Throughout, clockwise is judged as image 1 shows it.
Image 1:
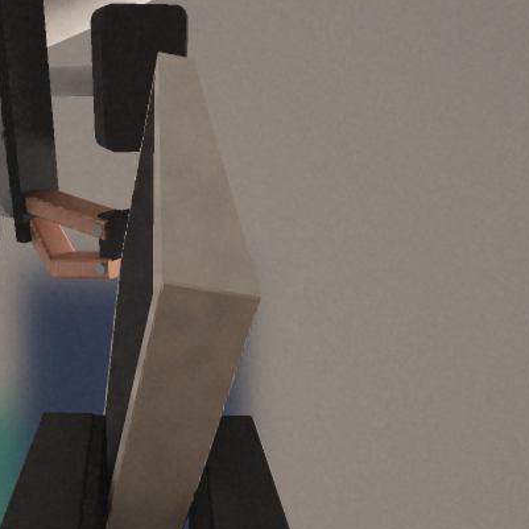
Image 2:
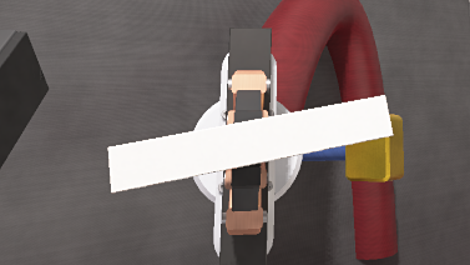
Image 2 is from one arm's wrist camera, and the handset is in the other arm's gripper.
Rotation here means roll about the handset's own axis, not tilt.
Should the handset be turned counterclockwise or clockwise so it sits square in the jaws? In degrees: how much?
Counterclockwise, 10 degrees
